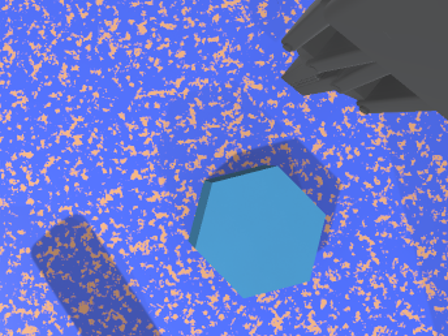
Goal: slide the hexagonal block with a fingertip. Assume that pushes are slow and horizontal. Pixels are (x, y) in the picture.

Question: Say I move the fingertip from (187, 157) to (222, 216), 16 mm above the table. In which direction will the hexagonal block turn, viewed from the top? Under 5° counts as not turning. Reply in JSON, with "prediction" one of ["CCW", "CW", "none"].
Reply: {"prediction": "CCW"}
